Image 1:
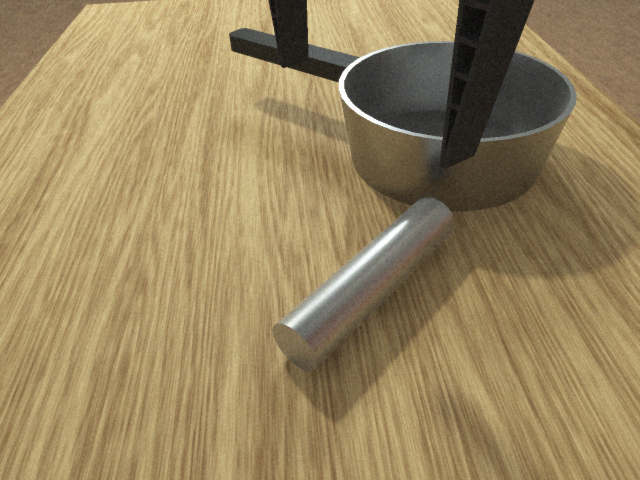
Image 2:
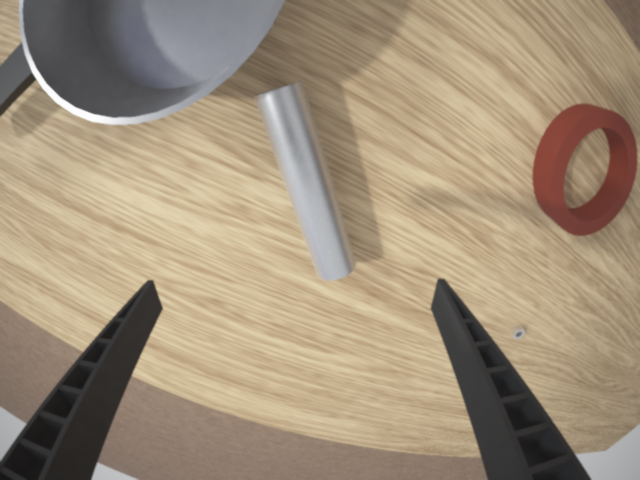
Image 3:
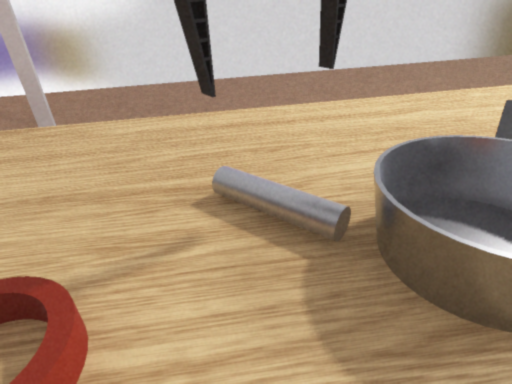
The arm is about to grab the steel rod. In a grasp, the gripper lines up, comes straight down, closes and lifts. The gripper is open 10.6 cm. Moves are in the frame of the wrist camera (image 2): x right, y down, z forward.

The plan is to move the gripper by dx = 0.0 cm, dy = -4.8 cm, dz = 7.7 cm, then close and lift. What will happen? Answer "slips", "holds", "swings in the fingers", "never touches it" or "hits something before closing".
slips

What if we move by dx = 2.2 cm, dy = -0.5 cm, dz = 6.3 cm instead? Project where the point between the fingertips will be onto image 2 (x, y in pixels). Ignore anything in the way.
(341, 269)

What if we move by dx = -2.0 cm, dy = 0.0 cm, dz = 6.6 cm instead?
(265, 277)

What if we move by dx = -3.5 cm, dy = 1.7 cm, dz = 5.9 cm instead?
(238, 307)

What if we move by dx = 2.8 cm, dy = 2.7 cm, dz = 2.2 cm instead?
(360, 348)

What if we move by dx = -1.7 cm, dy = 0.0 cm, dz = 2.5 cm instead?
(256, 287)

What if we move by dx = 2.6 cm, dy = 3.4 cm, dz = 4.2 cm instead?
(351, 349)

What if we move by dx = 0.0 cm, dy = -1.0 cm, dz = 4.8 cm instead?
(299, 261)
